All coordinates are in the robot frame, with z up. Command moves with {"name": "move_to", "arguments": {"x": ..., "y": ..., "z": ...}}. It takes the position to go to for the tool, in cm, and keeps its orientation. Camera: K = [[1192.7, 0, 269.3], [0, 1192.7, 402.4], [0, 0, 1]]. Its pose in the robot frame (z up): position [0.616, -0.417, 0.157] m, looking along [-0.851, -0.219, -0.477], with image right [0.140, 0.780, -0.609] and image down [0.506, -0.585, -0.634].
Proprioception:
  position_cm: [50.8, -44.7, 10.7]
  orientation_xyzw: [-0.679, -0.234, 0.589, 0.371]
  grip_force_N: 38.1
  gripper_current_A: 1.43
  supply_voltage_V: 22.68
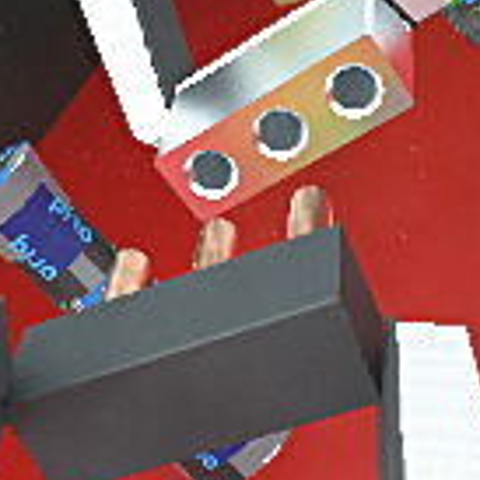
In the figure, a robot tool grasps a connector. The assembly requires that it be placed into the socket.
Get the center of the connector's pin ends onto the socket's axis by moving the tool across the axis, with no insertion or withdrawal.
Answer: {"name": "move_to", "arguments": {"x": 50.9, "y": -44.3, "z": 10.3}}
